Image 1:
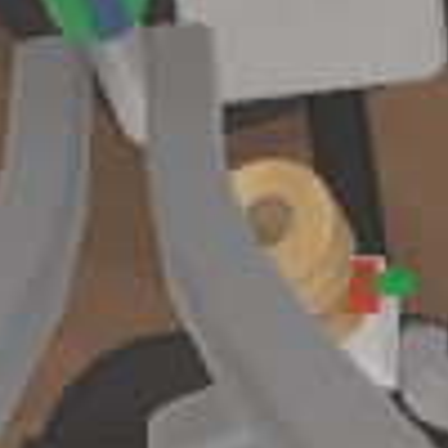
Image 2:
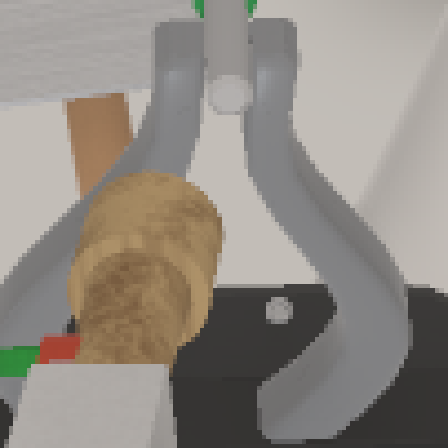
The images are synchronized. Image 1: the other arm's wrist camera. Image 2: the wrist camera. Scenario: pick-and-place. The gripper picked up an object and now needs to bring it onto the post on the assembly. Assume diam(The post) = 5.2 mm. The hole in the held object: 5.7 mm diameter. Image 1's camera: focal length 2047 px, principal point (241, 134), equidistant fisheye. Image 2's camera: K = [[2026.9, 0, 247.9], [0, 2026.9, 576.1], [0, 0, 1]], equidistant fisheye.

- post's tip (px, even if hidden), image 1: (151, 122)
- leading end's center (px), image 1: (267, 220)
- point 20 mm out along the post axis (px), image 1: (183, 197)
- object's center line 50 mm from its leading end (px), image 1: (360, 353)
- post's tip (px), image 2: (229, 99)
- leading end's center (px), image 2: (154, 228)
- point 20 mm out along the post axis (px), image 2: (233, 190)
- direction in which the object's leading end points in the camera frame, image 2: [0.10, -0.67, 0.73]
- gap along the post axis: 24.5 mm
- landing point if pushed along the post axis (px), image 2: (157, 113)
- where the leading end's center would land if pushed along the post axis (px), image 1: (237, 131)
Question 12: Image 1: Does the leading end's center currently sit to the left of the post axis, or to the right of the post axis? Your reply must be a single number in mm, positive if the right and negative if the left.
7.3
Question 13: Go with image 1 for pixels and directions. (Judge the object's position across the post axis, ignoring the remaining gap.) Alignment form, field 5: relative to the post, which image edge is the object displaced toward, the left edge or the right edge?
Right edge
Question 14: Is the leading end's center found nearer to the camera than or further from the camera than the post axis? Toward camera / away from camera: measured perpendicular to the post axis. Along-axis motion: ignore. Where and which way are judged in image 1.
nearer
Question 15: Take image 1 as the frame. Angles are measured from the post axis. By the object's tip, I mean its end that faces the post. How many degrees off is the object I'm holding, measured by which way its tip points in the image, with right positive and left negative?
-7°
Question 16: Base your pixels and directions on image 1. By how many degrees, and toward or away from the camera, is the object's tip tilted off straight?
3 degrees, away from the camera.
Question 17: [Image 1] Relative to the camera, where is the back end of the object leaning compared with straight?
Toward the camera
